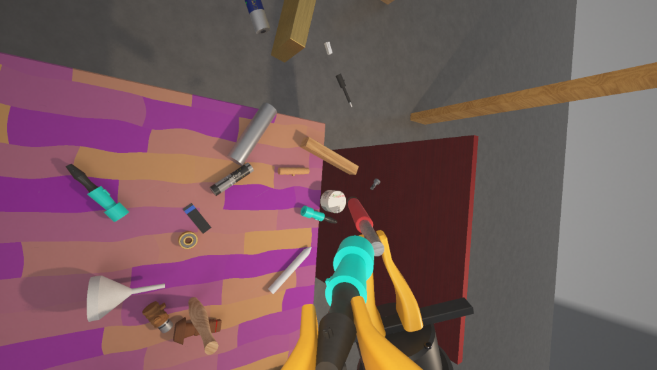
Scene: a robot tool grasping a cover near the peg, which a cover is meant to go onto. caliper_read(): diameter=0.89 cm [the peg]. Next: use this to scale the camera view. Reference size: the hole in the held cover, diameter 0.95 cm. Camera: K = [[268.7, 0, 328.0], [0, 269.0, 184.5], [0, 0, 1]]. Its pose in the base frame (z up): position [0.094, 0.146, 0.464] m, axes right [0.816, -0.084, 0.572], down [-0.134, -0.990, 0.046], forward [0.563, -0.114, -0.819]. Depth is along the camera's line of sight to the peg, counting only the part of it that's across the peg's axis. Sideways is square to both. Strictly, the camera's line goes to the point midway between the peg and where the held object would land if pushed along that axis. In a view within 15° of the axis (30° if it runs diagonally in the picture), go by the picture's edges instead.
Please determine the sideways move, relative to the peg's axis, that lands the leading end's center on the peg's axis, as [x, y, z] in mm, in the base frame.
[10.2, 0.3, 7.1]

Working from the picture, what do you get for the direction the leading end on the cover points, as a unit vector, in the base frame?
[0.72, 0.01, -0.69]

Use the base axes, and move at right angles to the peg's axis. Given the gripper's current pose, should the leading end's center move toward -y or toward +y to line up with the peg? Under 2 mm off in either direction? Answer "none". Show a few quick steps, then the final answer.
Move to the right ≈ 11.9 mm, along [0.78, 0.29, 0.55]
Move further from the camera ≈ 3.3 mm, along [0.24, -0.96, 0.17]
y: 11.9 × 0.29 + 3.3 × -0.96 = 0.3 mm
So: none

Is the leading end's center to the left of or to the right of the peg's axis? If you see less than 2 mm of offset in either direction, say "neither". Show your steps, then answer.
Leading end at (356, 252), peg at (376, 249)
Gap along the axis ≈ 2.1 mm
Pushed straight on, it lands at (355, 251)
Its miss has a component of 20.4 px to the left
Scale that way ≈ 1.71 px/mm
Offset = 20.4 / 1.71 = 11.9 mm
So: left

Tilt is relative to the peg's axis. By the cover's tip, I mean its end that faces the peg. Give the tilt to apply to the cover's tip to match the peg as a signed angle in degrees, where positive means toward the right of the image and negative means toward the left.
-11°

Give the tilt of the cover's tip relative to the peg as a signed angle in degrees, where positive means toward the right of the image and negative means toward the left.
+11°
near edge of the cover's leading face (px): (349, 236)
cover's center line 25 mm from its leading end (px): (351, 272)
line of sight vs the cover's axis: 23°
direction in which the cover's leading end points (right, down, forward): [0.19, -0.14, 0.97]
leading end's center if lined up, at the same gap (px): (377, 250)
